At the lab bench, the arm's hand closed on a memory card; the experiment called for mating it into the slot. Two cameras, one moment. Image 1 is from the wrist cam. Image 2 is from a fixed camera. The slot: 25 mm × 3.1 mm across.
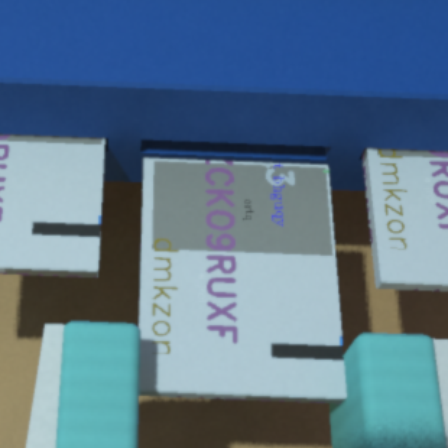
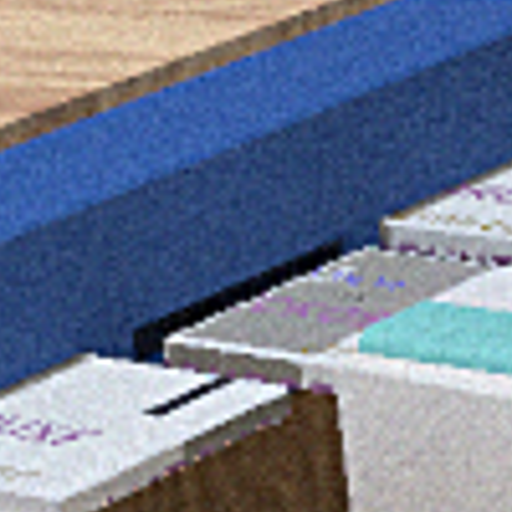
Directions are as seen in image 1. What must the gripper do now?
It's lined up and straight, so slide it straight in.
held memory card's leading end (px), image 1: [234, 165]
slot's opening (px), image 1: [234, 149]
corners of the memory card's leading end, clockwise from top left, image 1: [144, 157], [328, 164], [324, 173], [143, 166]
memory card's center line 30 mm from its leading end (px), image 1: [240, 381]
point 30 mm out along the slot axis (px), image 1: [240, 362]
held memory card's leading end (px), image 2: [266, 305]
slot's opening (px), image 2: [243, 300]
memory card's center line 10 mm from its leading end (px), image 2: [368, 320]
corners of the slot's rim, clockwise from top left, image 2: [132, 330], [344, 235], [348, 271], [137, 369]
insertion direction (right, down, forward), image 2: [-0.80, -0.10, 0.59]
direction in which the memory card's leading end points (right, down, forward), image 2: [-0.80, -0.10, 0.59]
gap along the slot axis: 2.3 mm
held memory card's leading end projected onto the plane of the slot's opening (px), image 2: [244, 302]
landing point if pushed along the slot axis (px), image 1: [234, 150]
